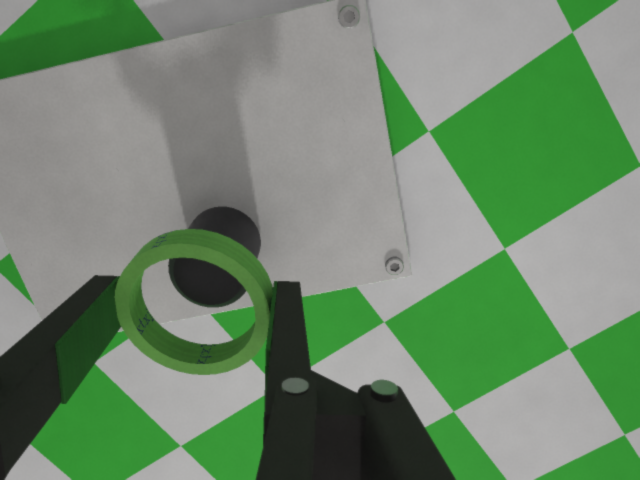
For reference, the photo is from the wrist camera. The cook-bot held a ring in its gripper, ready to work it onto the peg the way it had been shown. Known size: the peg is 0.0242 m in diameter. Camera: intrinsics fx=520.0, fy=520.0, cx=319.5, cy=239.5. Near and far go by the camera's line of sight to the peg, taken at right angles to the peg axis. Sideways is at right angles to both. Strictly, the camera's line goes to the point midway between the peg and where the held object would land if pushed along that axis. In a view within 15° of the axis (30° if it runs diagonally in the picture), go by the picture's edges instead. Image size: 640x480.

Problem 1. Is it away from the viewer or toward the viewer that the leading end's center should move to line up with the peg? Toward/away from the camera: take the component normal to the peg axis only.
Toward
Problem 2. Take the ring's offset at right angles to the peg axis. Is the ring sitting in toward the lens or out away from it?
out
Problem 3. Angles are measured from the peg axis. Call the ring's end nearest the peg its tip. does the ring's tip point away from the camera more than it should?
no
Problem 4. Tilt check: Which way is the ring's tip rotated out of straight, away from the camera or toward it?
The tip is rotated 6° toward the camera.
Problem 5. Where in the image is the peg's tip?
(208, 273)
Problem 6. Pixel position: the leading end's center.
(201, 295)
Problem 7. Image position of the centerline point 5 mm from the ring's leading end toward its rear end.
(196, 305)
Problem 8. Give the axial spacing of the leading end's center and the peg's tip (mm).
8.1
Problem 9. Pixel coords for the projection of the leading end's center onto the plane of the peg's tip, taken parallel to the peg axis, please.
(207, 282)
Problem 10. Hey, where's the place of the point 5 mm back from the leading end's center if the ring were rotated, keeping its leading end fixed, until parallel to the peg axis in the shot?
(196, 304)
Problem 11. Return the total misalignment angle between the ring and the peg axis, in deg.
6
